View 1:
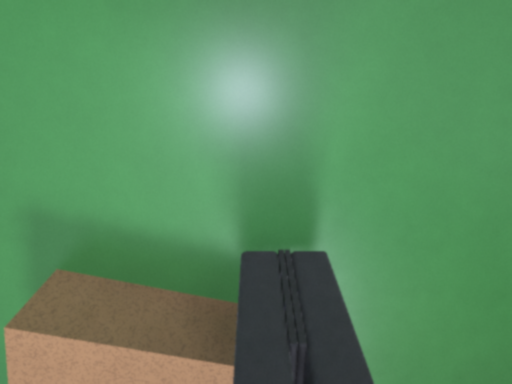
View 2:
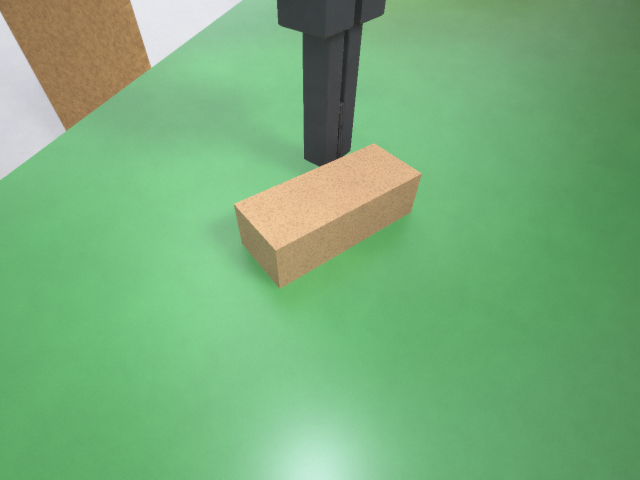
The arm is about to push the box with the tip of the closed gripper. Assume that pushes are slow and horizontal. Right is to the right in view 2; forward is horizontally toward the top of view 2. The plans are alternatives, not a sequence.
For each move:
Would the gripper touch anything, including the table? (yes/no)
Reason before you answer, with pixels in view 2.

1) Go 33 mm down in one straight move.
Path of the gripper's tip: (327, 156) to (325, 194)
Height above the table: 11 mm to -22 mm
After 12 mm, a finger hits the table at (337, 174).
Answer: yes

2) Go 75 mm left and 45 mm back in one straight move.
Path of the gripper's tip: (327, 156) to (199, 197)
Height above the table: 11 mm to 11 mm
Nothing is in the way.
Answer: no

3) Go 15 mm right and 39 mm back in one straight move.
Path of the gripper's tip: (327, 156) to (353, 192)
Height above the table: 11 mm to 11 mm
After 16 mm, a finger hits the box at (341, 125).
Answer: yes
